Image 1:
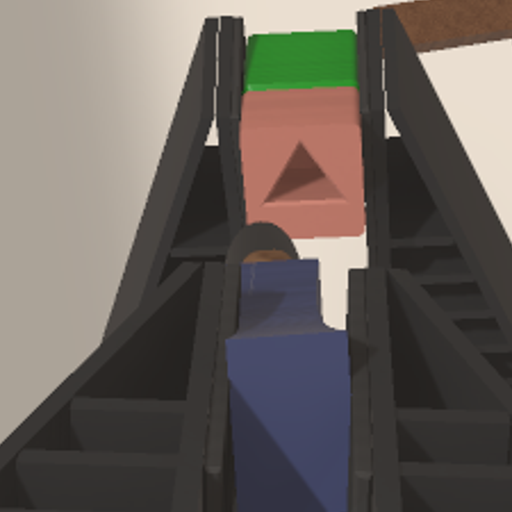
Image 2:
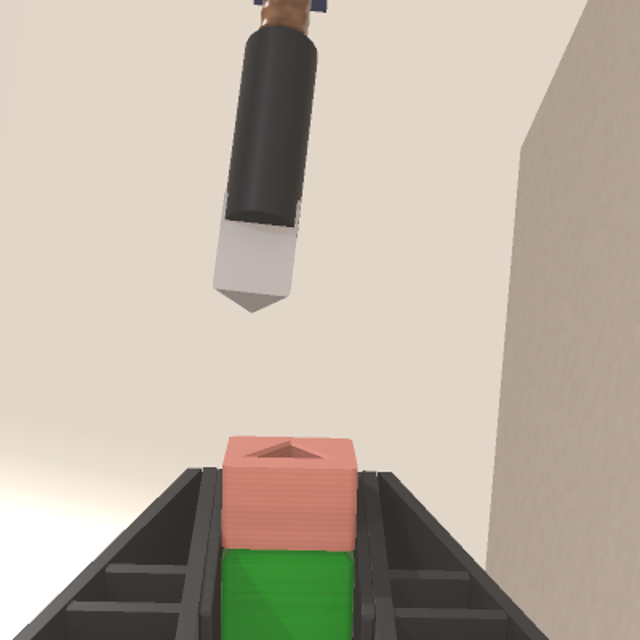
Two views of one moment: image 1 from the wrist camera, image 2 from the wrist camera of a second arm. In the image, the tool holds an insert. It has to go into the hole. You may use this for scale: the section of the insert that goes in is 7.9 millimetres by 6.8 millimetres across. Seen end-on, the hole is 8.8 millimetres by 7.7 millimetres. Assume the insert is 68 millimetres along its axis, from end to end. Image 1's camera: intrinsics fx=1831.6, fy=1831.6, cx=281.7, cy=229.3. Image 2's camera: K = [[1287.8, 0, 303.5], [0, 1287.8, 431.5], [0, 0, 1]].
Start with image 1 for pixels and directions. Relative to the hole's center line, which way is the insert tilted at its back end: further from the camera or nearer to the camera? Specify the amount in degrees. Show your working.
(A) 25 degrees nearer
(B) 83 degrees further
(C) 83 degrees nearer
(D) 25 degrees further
If it were straight, the insert would be seen about 35° from end-on
It's seen about 10° from end-on
Its back end leans 35 - 10 = 25° nearer to the camera, so its tip points further from the camera
Answer: A
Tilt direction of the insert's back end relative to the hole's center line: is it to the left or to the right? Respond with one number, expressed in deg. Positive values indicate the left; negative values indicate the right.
-3
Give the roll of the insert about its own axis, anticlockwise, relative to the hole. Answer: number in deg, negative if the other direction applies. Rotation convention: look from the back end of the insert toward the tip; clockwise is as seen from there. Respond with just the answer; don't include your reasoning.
0
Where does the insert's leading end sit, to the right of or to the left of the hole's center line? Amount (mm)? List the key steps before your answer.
Tip at (261, 263), hole at (303, 183)
Gap along the axis ≈ 15.8 mm
Pushed straight in, it lands at (265, 183)
Its miss has a component of 38.4 px to the left
Scale that way ≈ 8.84 px/mm
Offset = 38.4 / 8.84 = 4.3 mm
Answer: 4.3 mm left
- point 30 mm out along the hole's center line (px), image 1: (300, 344)
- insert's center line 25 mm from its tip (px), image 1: (269, 307)
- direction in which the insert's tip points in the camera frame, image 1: [-0.04, -0.15, 0.99]
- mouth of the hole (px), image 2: (290, 451)
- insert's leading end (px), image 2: (251, 299)
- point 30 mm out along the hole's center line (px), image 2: (296, 158)
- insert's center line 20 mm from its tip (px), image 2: (273, 121)
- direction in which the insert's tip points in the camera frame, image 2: [-0.11, 0.97, -0.23]
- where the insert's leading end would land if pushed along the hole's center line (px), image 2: (249, 450)
